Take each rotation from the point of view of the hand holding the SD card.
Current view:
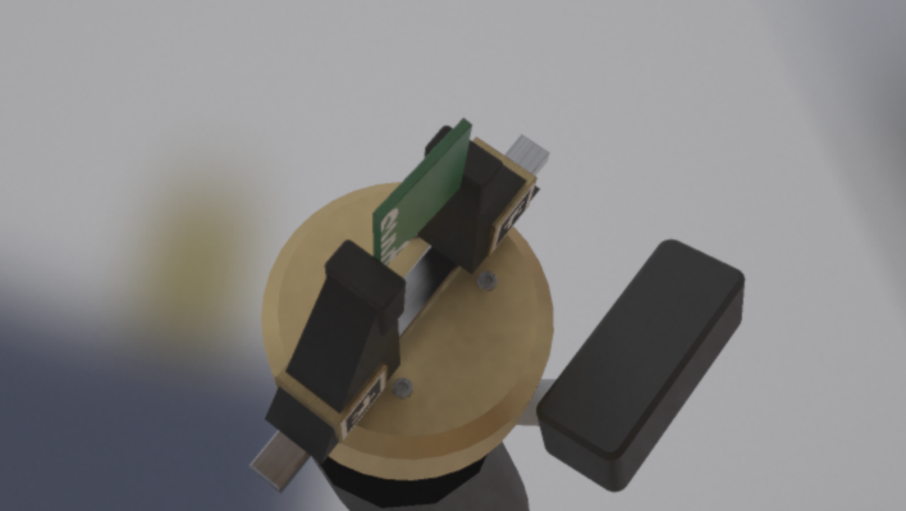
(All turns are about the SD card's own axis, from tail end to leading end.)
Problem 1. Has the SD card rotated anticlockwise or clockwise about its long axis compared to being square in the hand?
Anticlockwise
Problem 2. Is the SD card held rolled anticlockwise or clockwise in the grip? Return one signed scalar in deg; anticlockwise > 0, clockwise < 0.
4
